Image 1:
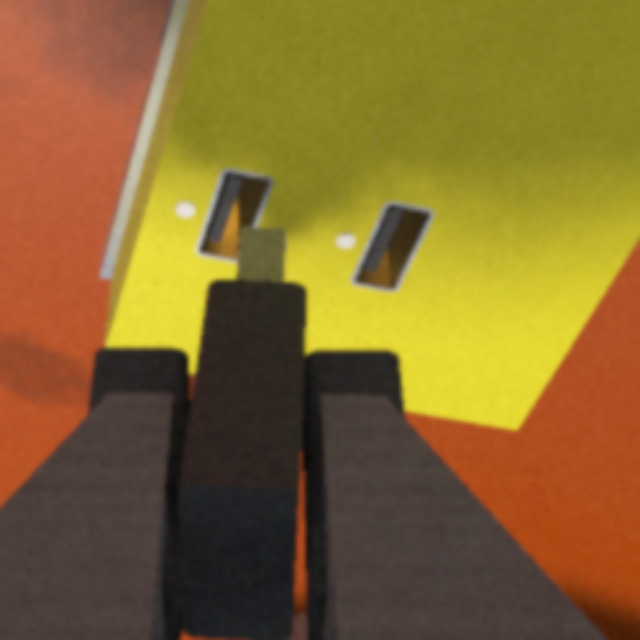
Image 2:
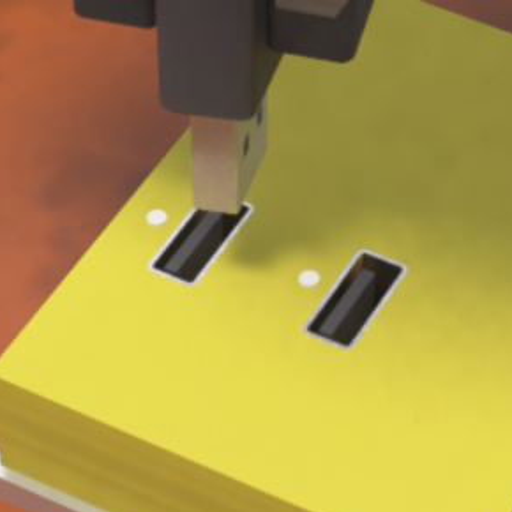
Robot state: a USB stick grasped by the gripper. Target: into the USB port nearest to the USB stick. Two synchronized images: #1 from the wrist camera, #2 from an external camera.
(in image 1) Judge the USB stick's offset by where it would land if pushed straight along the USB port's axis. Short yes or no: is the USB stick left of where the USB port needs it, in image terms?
No
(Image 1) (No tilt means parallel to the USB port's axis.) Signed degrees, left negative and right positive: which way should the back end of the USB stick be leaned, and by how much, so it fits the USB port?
+3°
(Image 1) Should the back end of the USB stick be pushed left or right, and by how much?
Right, 3°
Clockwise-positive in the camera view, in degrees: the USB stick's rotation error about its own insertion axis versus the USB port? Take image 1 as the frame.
-14°
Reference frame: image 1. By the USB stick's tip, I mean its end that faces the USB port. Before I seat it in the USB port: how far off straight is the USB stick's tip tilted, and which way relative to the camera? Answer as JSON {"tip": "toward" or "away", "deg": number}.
{"tip": "away", "deg": 9}
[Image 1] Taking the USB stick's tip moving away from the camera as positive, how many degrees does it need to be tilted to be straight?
-9°
